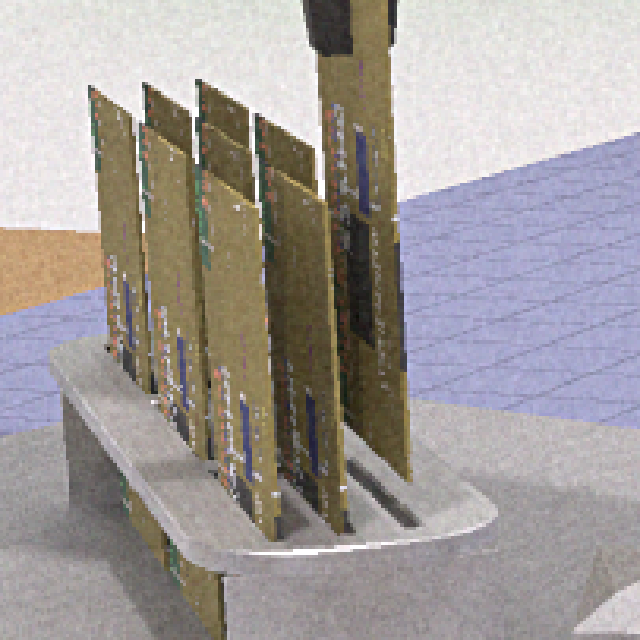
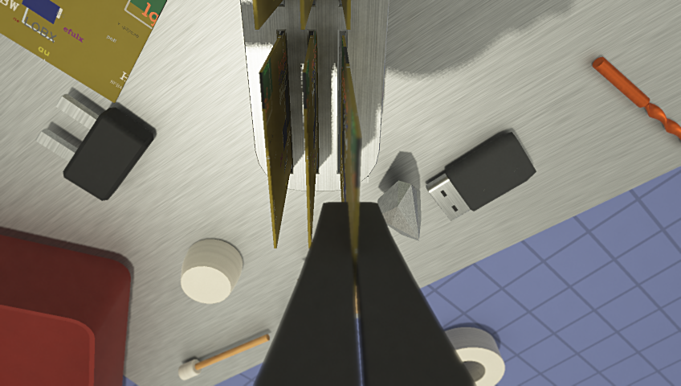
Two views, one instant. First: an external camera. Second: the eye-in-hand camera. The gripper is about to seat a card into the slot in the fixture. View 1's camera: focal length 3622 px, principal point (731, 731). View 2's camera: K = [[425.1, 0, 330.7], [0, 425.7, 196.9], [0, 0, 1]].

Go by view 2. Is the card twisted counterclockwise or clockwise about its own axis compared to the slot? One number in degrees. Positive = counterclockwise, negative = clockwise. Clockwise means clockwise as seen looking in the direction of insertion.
0

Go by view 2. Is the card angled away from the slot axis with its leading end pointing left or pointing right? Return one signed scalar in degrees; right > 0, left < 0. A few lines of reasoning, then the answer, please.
Leading end at (342, 112)
50 mm back along its center line: (347, 178)
If it were straight, that would be at (346, 177)
The difference has a component of 0.9 px right
At about 3.76 px/mm, that's 0.9 / 3.76 = 0.2 mm
Its rear end leans asin(0.2 / 50) = 0° that way
Answer: 0

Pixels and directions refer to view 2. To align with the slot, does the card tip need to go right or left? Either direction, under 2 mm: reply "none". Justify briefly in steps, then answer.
Leading end at (342, 112), slot at (341, 108)
Gap along the axis ≈ 6.7 mm
Pushed straight in, it lands at (341, 106)
Its miss has a component of 0.1 px right
Scale that way ≈ 2.63 px/mm
Offset = 0.1 / 2.63 = 0.0 mm
Answer: none

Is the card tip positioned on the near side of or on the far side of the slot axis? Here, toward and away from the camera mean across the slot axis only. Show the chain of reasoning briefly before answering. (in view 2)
View 2: leading end at (342, 112), slot at (341, 108)
View 1: leading end at (373, 449), slot at (377, 490)
Let g be the gap along the axis, d the offset away from view 2's camera, and s the offset to the right in view 2
s ≈ 0.0 mm
In view 2 it looks 1.6 mm out along the axis: 0.33 g + 0.94 d = 1.6
In view 1 it looks 6.7 mm out along the axis: 0.98 g - 0.21 d + 0.06 s = 6.7
Solving: g = 6.7 mm, d = -0.6 mm
Answer: Near side
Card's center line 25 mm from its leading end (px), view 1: (365, 298)
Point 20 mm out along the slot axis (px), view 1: (369, 370)
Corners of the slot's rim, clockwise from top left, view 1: (336, 458), (350, 456), (422, 525), (407, 527)
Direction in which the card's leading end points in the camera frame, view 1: [0.03, 0.96, 0.29]
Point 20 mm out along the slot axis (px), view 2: (343, 128)
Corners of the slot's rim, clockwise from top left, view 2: (339, 31), (346, 31), (343, 173), (337, 173)
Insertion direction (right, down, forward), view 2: [0.00, -0.51, 0.86]
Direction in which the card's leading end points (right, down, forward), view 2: [-0.01, -0.52, 0.85]
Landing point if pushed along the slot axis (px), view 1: (376, 489)

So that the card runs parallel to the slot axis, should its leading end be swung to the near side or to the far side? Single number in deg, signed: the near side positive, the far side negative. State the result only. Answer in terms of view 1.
0
